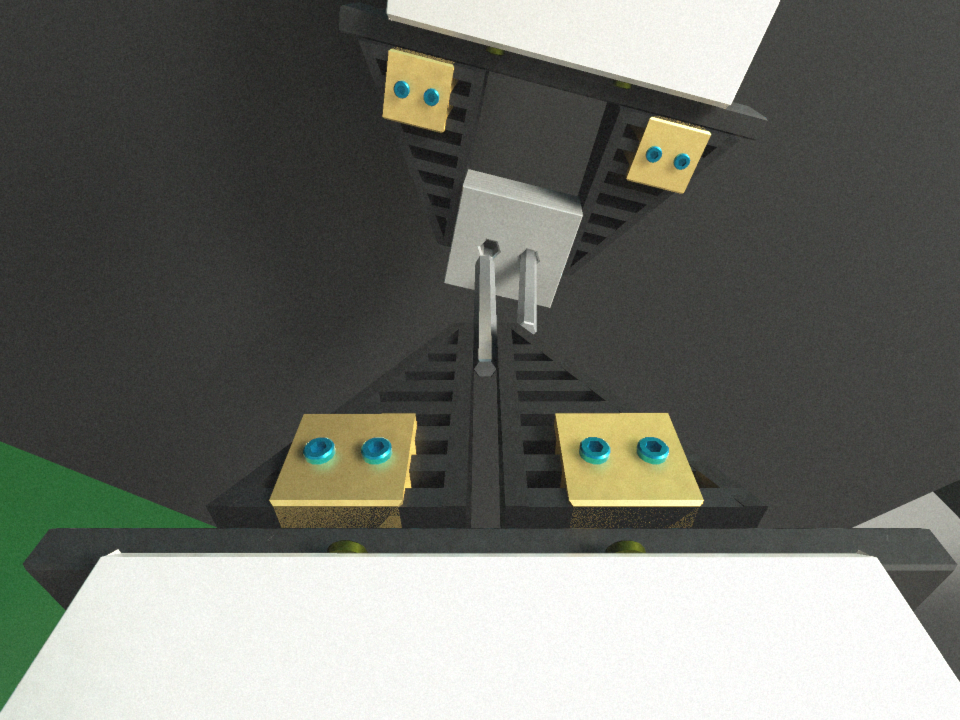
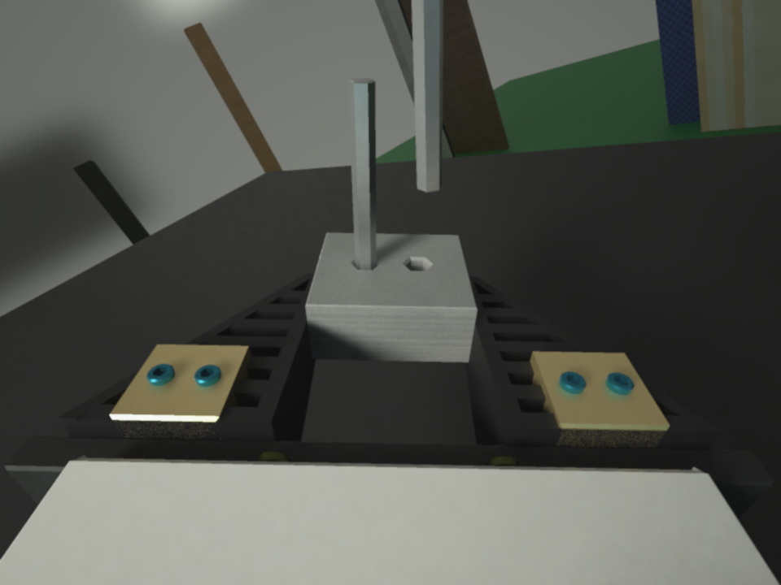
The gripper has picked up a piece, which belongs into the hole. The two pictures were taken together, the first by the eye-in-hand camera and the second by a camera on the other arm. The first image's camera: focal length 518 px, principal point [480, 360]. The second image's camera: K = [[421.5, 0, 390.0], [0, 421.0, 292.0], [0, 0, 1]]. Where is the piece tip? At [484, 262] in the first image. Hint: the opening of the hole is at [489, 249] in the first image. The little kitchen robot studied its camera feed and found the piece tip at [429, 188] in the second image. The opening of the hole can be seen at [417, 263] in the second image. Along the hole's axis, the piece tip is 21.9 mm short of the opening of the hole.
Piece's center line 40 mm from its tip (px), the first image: [485, 348]
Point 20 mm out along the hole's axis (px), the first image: [484, 279]
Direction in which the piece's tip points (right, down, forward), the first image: [0.01, -0.61, 0.80]
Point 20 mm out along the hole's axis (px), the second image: [422, 185]
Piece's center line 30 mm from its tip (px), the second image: [427, 12]
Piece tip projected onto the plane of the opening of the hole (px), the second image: [423, 277]
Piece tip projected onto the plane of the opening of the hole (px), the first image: [490, 230]
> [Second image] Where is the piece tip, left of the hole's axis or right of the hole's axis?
Right
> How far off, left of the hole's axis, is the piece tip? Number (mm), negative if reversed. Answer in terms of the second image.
-1.5
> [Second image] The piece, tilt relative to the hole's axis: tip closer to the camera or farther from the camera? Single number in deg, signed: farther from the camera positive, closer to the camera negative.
1
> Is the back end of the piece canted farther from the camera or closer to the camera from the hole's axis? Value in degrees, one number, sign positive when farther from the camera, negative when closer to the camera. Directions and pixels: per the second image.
-1
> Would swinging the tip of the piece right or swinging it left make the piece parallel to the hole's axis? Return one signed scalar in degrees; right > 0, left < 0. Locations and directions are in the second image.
-4
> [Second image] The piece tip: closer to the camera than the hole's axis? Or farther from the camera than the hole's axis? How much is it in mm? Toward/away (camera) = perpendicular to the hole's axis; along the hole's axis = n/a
Closer, 6.1 mm
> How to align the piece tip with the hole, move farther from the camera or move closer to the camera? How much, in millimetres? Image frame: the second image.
Farther, 6.1 mm
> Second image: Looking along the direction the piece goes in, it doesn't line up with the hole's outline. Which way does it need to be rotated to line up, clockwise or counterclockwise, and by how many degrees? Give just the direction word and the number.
clockwise 13
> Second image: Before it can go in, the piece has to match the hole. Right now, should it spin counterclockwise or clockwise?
clockwise
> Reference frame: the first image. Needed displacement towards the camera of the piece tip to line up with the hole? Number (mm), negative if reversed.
-6.3
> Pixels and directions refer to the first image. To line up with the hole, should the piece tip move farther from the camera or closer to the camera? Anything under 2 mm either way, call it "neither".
Farther
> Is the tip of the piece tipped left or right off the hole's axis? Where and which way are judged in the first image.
Left
